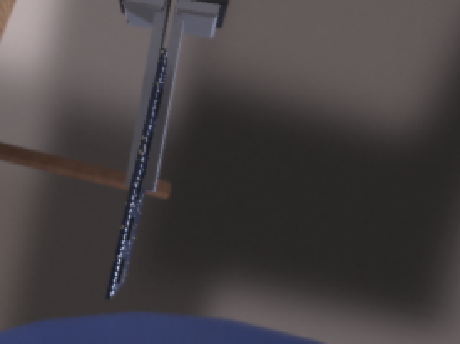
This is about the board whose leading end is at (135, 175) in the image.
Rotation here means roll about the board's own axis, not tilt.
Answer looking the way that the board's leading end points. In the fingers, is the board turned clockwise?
no
